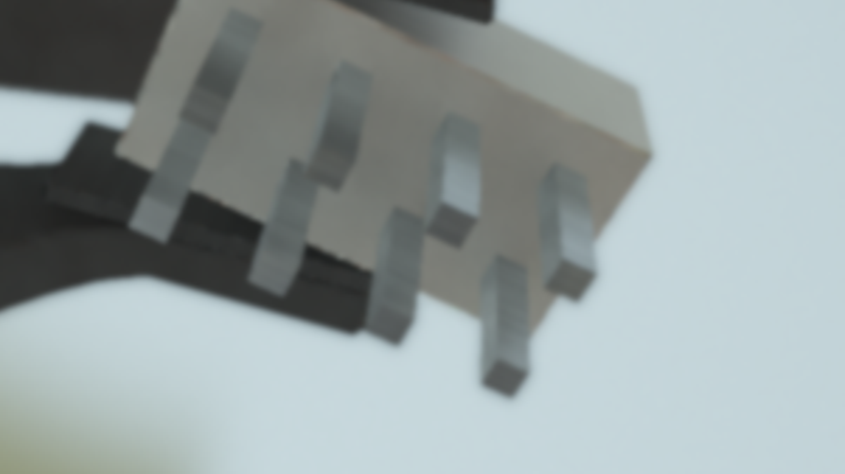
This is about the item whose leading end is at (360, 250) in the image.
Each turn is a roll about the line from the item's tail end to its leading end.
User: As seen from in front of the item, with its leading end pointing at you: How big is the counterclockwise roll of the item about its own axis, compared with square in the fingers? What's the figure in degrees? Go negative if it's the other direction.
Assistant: -10.0
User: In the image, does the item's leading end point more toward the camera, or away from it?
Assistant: Toward
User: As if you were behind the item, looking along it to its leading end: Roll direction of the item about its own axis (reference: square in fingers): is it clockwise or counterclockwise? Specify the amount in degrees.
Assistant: 10.0° counterclockwise
